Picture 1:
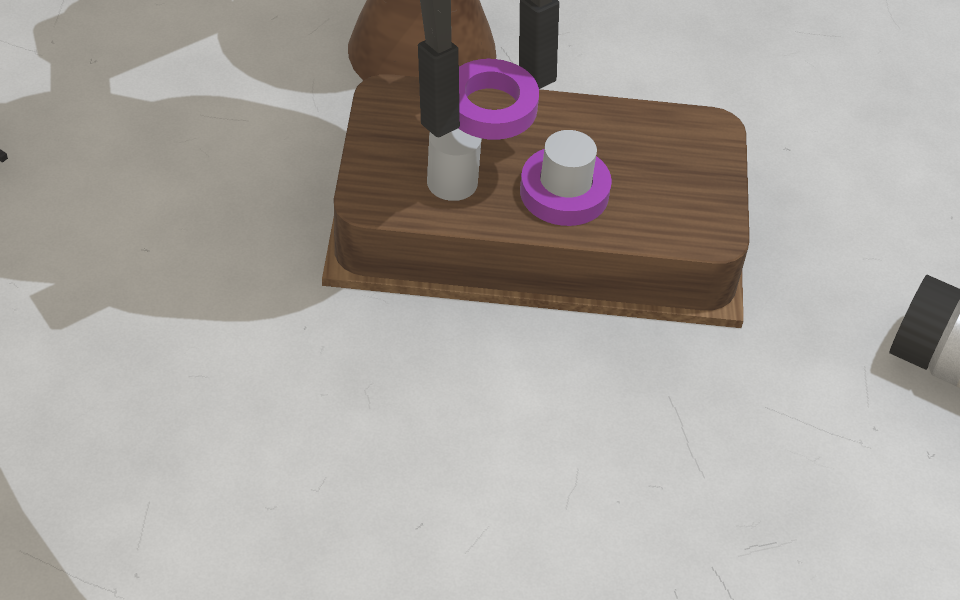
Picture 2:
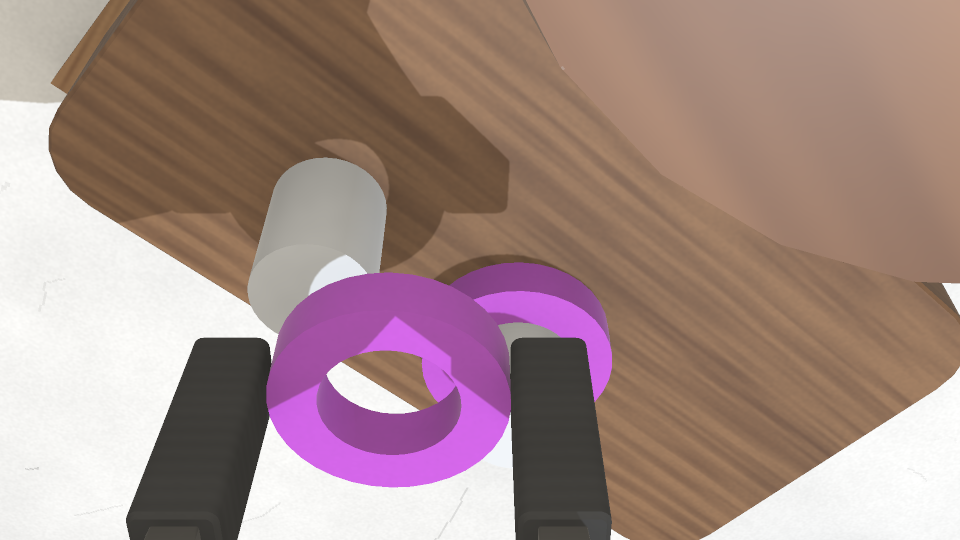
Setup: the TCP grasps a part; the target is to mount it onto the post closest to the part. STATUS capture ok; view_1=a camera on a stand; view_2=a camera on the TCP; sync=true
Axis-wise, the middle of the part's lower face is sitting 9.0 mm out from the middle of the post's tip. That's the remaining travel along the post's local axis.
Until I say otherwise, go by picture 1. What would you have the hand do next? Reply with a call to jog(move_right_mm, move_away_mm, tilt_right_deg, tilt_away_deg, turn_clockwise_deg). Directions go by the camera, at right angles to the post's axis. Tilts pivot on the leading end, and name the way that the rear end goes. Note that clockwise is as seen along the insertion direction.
jog(-9.8, -4.3, 0, 0, 0)
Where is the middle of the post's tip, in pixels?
[455, 136]
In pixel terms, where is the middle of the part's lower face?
[490, 107]
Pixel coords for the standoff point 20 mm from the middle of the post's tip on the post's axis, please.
[458, 87]
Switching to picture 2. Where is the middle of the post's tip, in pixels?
[311, 296]
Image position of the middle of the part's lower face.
[392, 364]
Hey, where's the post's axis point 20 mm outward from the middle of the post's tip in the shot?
[288, 412]
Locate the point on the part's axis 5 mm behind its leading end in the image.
[390, 393]
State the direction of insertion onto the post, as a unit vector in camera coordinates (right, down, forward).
[0.00, -0.60, 0.80]
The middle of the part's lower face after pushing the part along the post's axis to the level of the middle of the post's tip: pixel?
[397, 315]
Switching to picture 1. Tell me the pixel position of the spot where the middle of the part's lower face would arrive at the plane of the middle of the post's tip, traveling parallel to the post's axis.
[489, 129]
